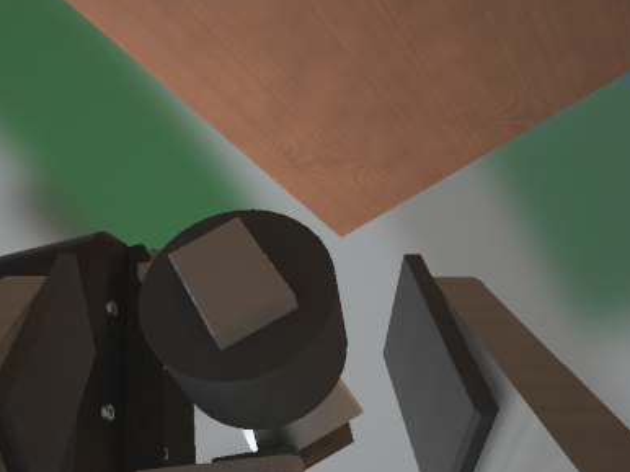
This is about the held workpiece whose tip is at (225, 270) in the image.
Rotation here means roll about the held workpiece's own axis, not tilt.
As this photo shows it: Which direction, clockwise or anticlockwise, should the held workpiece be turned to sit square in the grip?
Clockwise

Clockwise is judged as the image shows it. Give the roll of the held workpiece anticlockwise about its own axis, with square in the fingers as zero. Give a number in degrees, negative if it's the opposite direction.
22

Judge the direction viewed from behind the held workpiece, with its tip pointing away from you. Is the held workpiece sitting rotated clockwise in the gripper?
Yes

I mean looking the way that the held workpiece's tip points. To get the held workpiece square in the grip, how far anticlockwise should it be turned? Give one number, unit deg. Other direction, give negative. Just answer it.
22
